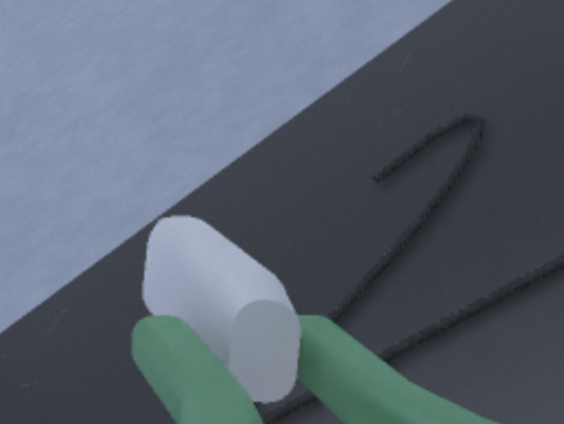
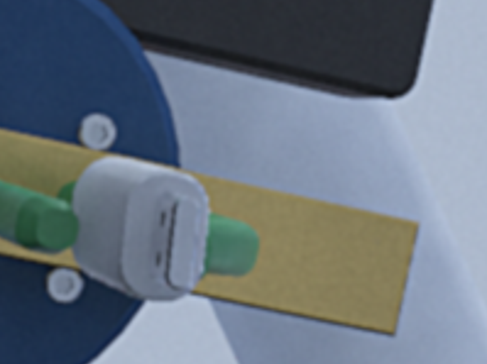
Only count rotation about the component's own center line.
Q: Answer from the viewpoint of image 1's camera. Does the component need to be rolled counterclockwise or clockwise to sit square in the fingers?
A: Counterclockwise
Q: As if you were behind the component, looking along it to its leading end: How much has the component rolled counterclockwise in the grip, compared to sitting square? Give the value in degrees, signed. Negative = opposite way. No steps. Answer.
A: -6
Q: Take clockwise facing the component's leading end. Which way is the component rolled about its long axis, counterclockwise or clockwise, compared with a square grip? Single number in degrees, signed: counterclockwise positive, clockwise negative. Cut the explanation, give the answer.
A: +6
